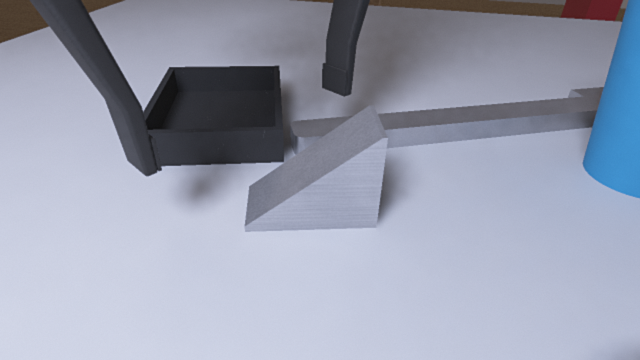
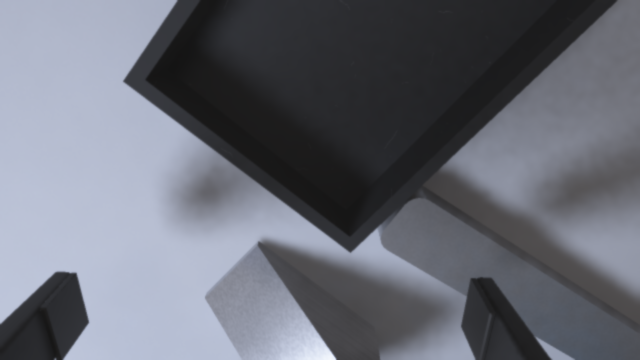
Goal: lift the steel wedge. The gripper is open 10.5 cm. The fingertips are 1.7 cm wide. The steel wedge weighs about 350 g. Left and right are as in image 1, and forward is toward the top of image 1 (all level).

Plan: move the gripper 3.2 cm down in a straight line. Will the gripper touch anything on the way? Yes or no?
Yes
